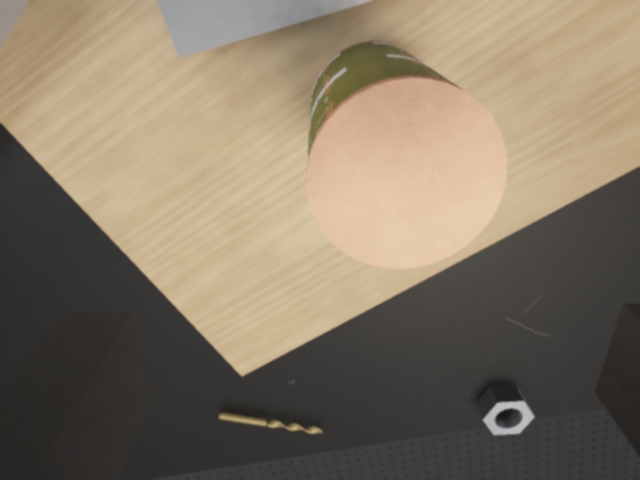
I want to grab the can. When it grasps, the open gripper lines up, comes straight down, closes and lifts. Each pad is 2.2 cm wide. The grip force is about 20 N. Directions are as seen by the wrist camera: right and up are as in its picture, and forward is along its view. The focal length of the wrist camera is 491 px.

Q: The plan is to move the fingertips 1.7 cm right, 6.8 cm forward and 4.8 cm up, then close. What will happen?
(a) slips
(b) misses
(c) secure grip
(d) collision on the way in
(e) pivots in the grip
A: c

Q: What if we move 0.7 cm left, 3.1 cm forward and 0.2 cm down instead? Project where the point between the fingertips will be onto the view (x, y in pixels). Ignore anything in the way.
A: [333, 333]

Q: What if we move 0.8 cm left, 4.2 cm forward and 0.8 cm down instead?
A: [330, 347]

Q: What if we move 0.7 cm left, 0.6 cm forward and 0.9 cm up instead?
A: [337, 300]

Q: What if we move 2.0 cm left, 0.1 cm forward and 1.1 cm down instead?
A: [270, 405]
